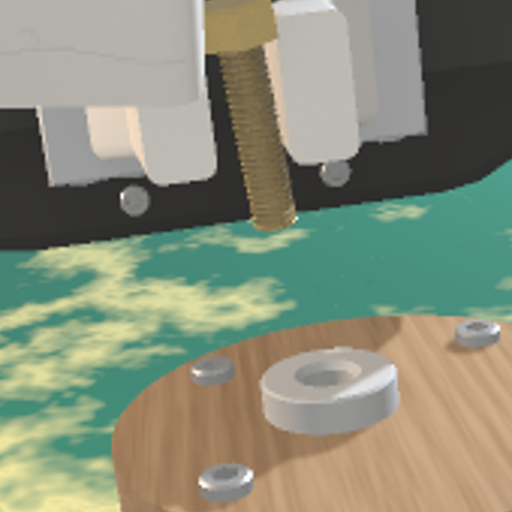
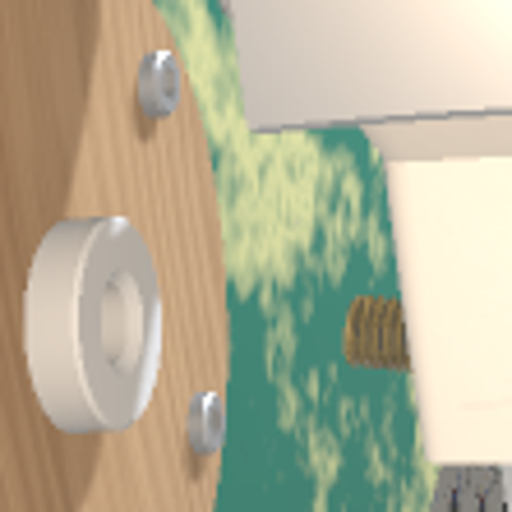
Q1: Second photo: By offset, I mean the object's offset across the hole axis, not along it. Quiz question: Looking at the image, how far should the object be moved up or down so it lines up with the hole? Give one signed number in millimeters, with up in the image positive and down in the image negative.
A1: +1.6 mm
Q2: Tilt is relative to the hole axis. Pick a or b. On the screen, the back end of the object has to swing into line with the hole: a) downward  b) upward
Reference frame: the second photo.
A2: b
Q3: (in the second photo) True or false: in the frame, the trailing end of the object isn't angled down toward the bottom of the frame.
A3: False
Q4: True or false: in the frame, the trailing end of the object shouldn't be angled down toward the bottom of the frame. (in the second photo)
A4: True
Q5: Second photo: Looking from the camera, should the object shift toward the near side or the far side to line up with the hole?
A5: Far side
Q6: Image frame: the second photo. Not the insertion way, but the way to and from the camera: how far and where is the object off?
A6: 4.3 mm too close to the camera
